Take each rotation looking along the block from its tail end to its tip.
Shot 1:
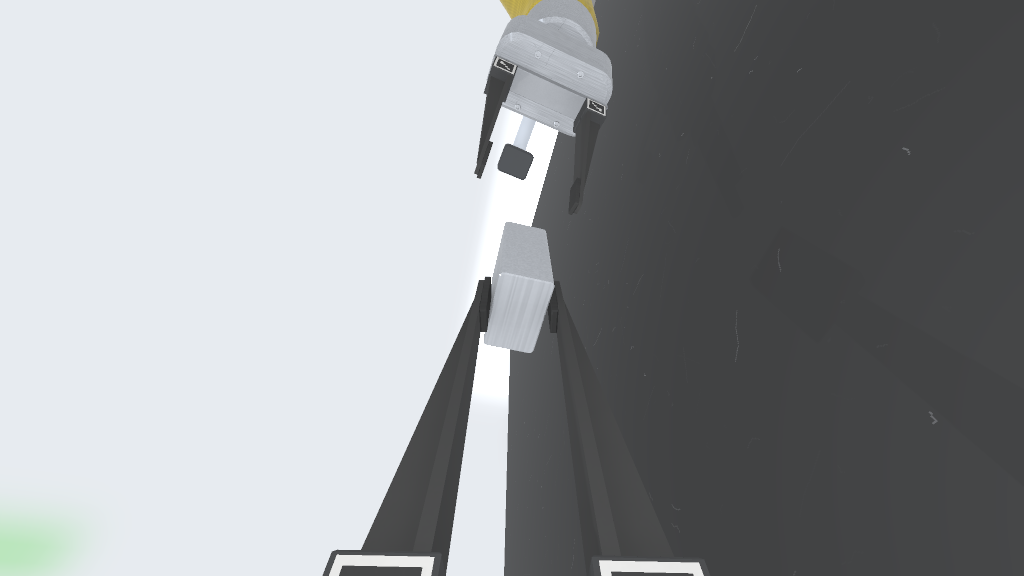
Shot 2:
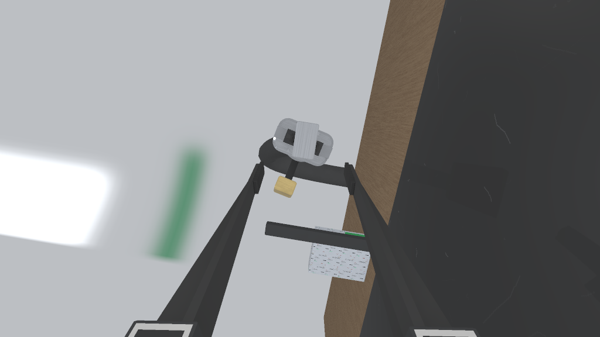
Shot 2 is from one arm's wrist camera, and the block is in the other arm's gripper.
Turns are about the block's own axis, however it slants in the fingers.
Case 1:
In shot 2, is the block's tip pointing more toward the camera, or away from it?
toward
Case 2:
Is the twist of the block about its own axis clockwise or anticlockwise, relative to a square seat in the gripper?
clockwise
